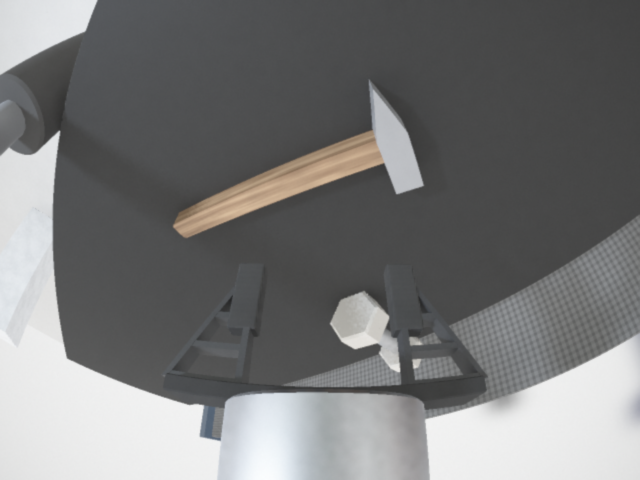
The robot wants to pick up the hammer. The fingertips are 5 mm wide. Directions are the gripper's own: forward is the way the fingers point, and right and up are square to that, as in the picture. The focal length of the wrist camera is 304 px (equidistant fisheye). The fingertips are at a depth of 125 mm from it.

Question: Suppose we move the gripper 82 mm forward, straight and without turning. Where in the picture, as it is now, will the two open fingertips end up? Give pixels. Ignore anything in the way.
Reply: (286, 160) and (366, 160)

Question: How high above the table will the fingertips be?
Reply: 48 mm

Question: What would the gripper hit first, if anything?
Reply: Nothing

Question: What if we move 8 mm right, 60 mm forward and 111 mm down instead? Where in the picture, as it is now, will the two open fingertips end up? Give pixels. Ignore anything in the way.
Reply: (306, 291) and (365, 291)

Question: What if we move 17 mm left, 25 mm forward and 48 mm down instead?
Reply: (257, 283) and (339, 284)

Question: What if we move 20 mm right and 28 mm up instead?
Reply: (313, 220) and (449, 221)

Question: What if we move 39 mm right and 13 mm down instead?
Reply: (358, 288) and (458, 286)

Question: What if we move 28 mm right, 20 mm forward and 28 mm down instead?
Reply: (332, 270) and (422, 270)

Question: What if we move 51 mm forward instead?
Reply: (280, 190) and (372, 191)

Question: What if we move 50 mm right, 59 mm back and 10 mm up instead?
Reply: (411, 408) and (541, 385)

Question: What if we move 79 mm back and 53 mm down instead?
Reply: (270, 469) and (376, 470)
